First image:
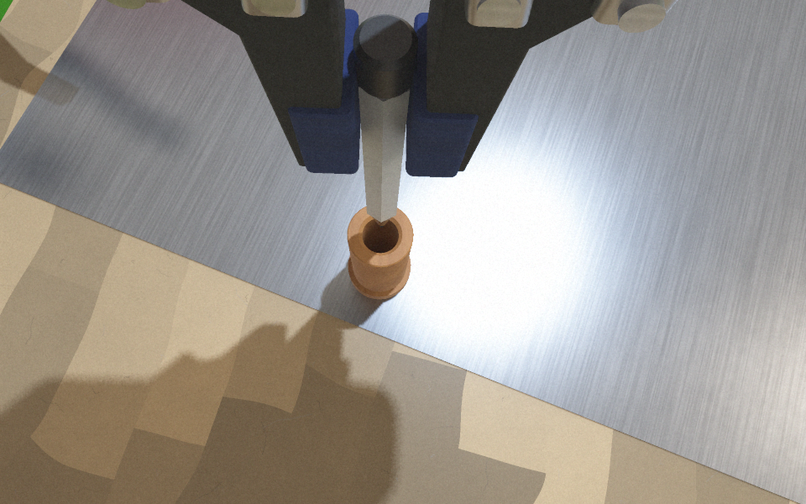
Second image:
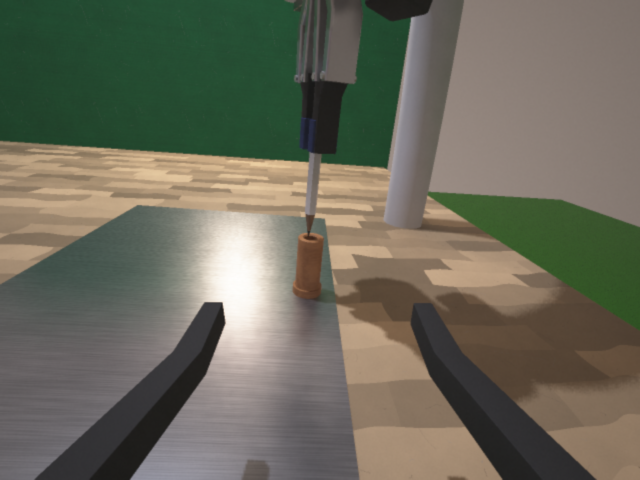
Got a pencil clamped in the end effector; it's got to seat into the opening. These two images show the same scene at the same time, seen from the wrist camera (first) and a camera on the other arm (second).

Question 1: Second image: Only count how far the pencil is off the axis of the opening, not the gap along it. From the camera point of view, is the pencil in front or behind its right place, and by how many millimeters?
In front, 1 mm
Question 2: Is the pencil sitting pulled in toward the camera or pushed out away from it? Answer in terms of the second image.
Pulled in toward the camera, 1 mm.
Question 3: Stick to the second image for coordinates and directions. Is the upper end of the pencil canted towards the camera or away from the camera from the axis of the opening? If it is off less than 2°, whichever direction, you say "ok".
ok
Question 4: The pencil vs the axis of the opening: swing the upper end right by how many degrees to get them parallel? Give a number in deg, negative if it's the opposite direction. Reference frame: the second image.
-1
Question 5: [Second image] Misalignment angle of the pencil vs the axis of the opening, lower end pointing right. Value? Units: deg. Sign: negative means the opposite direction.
-1
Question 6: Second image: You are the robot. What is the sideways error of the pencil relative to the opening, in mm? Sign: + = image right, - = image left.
-2 mm
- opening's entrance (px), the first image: [380, 234]
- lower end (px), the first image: [381, 226]
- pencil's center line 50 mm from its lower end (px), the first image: [382, 165]
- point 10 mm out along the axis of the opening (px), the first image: [380, 225]
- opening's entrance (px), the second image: [311, 237]
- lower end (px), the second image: [308, 236]
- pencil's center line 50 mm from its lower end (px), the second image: [313, 176]
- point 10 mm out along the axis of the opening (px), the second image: [312, 226]
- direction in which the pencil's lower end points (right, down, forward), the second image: [-0.10, 0.92, 0.37]
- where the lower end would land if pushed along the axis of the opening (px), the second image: [308, 237]
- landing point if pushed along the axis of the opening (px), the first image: [381, 227]
